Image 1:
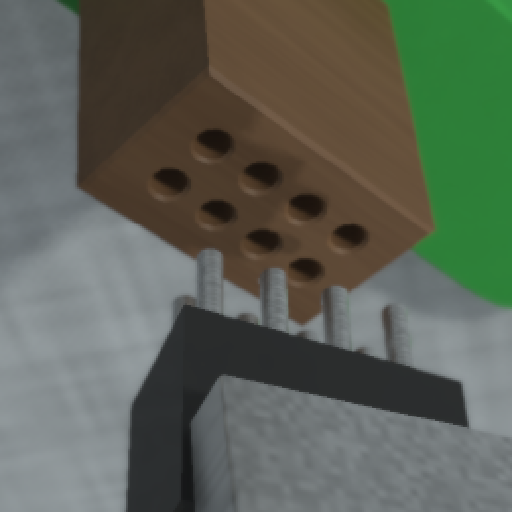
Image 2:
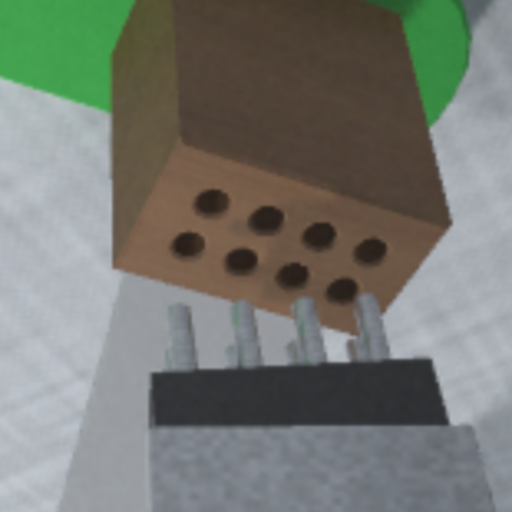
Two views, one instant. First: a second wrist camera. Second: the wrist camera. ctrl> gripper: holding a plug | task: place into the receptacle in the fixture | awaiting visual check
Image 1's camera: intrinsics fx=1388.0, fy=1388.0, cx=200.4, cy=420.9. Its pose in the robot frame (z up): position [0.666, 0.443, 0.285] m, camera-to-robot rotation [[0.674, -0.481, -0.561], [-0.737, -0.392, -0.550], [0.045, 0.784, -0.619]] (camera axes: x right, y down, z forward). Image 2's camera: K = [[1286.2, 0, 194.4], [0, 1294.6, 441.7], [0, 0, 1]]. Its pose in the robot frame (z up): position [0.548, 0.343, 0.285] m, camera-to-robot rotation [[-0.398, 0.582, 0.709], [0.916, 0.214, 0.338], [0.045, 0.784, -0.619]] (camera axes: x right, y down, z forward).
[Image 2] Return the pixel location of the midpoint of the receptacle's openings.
(281, 249)

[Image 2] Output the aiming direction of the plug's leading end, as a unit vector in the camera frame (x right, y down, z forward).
[-0.10, -0.79, 0.60]

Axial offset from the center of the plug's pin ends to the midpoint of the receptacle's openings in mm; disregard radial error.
10 mm

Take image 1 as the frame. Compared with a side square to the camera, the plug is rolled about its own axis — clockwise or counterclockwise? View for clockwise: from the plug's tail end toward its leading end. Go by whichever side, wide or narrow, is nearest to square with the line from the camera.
Clockwise

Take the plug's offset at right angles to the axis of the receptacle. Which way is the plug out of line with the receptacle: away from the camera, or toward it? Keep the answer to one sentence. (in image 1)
It is out of line away from the camera.

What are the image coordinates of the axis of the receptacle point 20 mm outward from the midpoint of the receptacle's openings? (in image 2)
(303, 429)

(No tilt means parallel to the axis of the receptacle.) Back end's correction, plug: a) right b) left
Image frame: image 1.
a

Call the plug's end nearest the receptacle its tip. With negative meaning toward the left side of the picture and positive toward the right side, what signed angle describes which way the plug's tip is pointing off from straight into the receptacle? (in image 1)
+2°

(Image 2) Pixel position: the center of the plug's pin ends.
(269, 328)

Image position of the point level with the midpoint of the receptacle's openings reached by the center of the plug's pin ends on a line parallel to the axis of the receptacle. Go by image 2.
(260, 246)

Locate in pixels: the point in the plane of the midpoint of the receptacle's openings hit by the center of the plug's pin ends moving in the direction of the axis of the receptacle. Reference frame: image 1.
(279, 221)

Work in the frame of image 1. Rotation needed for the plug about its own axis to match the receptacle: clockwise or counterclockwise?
Clockwise

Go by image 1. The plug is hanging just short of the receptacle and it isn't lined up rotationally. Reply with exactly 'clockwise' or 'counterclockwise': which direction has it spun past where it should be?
counterclockwise

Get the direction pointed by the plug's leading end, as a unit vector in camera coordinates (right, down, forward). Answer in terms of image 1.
[0.00, -0.76, 0.65]

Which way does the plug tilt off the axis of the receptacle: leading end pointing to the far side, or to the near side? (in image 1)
Far side

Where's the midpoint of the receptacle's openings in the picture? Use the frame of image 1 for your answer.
(260, 212)

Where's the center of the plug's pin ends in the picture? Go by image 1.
(289, 308)

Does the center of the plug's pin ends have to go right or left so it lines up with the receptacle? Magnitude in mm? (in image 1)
1 mm left

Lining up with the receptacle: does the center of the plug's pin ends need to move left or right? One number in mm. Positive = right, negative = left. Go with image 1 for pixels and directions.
-1

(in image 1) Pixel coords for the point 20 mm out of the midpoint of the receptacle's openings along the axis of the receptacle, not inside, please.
(280, 406)
